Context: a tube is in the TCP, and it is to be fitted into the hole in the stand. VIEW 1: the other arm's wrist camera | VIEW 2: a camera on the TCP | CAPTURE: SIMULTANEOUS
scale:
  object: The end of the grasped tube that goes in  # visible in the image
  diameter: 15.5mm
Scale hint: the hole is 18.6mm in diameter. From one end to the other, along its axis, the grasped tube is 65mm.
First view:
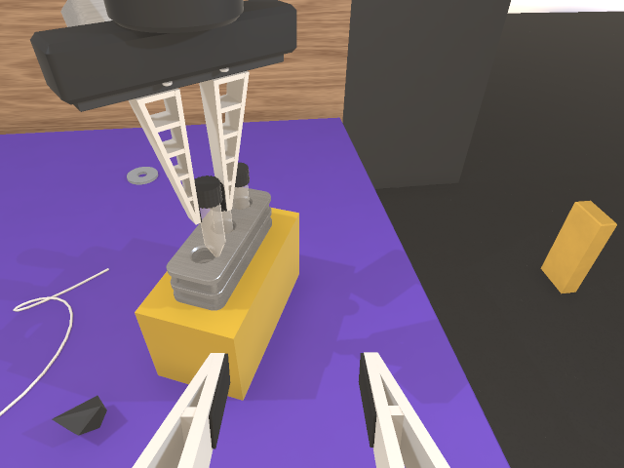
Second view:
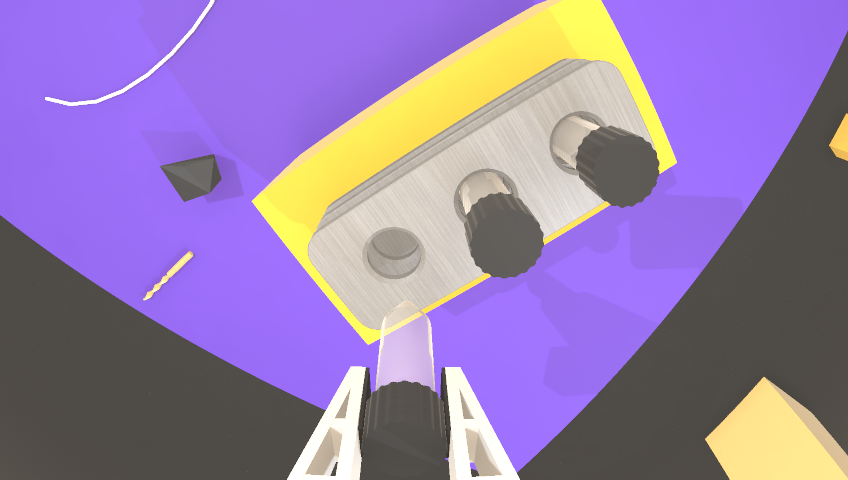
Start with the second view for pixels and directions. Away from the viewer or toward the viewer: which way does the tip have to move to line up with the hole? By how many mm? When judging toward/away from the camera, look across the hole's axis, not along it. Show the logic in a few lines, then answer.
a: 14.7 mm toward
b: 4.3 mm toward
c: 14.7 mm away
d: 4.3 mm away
The second view: tip at (406, 305), hole at (393, 256)
The first view: tip at (217, 255), hole at (203, 254)
Let g be the gap along the axis, d the offset away from the second view's camera, and s the offset to the right in the second view
s ≈ 5.2 mm
In the second view it looks 16.0 mm out along the axis: 0.42 g + 0.91 d - 0.04 s = 16.0
In the first view it looks -3.1 mm out along the axis: 0.75 g - 0.63 d + 0.22 s = -3.1
Solving: g = 6.7 mm, d = 14.7 mm
=> a
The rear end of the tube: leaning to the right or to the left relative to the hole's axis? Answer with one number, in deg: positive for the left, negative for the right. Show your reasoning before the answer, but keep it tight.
Tip at (406, 305)
50 mm back along its center line: (405, 405)
If it were straight, that would be at (405, 405)
The difference has a component of 0.0 px to the left
At about 4.02 px/mm, that's 0.0 / 4.02 = 0.0 mm
Its rear end leans asin(0.0 / 50) = 0° that way
=> 0
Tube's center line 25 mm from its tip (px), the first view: (213, 230)
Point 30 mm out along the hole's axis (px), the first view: (197, 224)
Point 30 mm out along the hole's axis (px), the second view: (390, 301)
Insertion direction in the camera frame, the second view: [-0.02, -0.38, 0.93]
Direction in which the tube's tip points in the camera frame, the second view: [-0.02, -0.38, 0.93]
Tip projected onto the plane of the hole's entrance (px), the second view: (407, 295)
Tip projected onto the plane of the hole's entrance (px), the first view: (218, 261)
